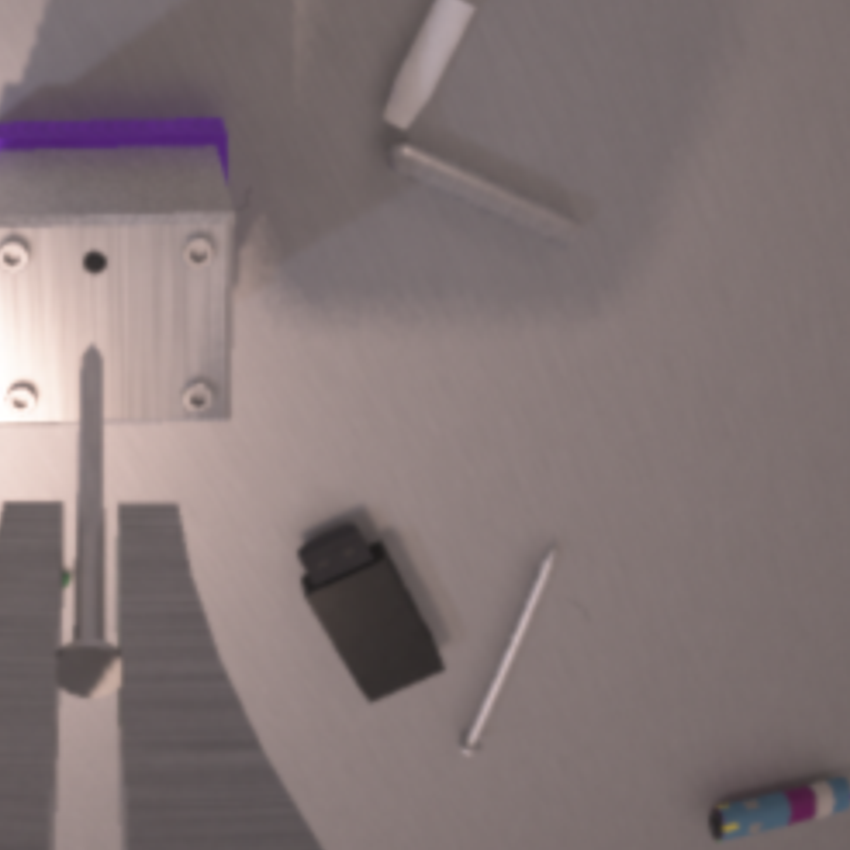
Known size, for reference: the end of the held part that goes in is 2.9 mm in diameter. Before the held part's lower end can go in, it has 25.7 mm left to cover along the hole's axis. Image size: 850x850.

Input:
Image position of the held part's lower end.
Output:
(92, 344)
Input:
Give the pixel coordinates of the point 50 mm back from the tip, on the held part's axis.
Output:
(89, 594)
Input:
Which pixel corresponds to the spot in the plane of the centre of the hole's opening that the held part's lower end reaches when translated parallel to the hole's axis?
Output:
(95, 270)
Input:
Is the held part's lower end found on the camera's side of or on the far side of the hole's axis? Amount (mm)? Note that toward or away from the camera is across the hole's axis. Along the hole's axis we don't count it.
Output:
Far side, 1 mm
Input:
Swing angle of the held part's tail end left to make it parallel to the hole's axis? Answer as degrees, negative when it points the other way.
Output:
1
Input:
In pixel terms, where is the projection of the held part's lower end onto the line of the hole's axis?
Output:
(91, 335)
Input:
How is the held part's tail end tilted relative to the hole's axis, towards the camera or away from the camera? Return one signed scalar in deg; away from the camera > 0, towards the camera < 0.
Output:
3
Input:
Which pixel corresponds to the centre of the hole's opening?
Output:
(94, 262)
